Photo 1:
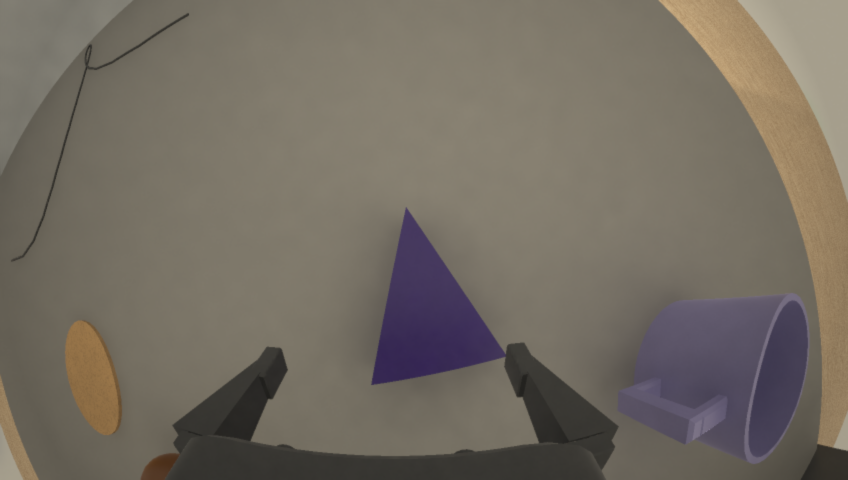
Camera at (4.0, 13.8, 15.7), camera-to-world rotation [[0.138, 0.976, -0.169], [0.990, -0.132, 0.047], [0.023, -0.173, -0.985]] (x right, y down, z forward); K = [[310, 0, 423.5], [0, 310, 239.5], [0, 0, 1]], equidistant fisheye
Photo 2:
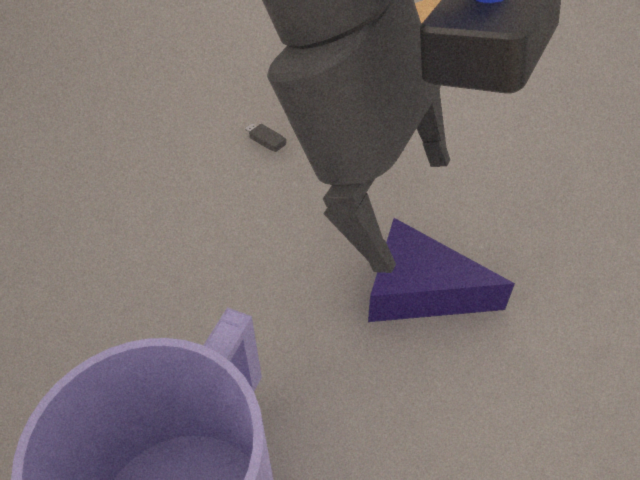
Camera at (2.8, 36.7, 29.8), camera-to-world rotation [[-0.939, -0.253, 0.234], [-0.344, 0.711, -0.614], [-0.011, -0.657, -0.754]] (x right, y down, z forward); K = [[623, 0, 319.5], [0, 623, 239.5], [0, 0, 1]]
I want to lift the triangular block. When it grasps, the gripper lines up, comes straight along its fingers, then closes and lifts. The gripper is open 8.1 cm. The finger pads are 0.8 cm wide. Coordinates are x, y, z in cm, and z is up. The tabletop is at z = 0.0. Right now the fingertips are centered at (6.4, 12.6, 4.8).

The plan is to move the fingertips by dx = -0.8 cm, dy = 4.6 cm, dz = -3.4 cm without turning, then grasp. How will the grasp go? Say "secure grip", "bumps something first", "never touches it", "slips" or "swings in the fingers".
bumps something first

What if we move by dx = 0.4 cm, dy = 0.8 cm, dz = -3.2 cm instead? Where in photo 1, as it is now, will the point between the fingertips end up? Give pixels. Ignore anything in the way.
(417, 353)

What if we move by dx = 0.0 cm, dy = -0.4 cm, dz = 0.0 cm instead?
(380, 363)
